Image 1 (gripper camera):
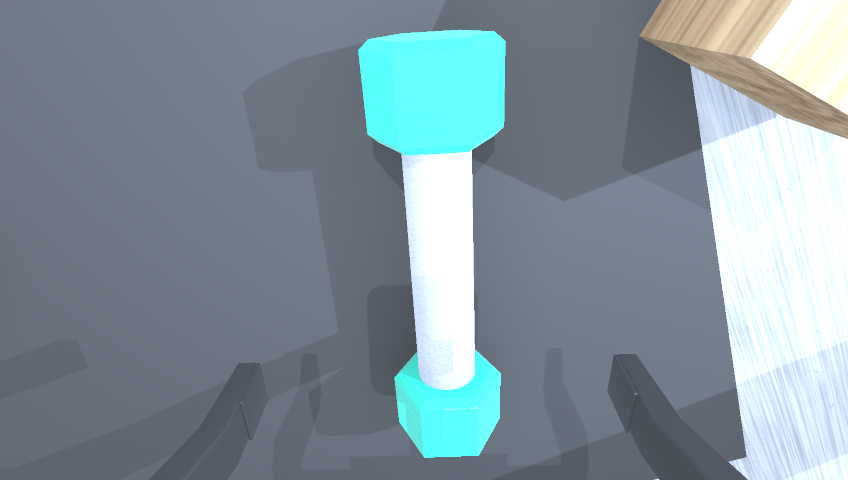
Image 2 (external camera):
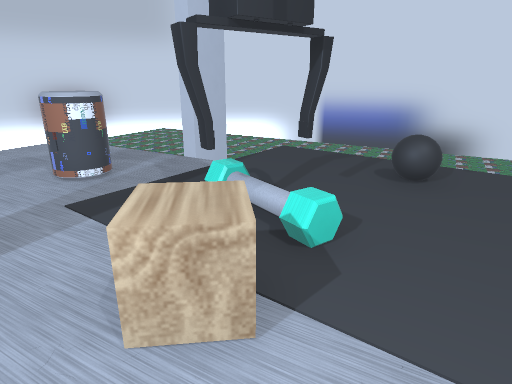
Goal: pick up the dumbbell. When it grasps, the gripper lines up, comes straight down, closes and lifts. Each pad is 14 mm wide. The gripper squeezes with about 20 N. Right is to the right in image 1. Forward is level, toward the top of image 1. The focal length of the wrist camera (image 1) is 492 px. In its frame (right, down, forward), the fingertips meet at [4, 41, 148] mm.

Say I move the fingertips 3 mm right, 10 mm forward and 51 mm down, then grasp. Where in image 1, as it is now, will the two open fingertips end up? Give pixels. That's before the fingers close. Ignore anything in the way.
[307, 268] and [578, 261]

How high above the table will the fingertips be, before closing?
18 mm

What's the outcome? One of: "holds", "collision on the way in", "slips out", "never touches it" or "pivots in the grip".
holds
